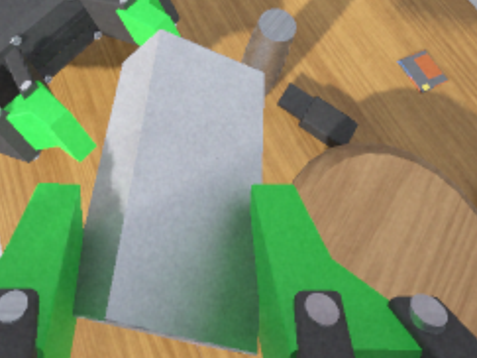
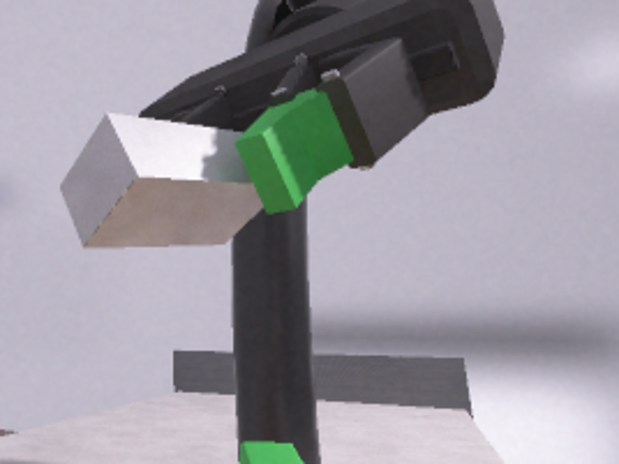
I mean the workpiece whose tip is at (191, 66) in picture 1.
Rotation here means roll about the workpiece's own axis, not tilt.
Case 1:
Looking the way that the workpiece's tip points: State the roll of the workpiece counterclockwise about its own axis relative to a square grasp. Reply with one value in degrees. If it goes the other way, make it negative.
-28
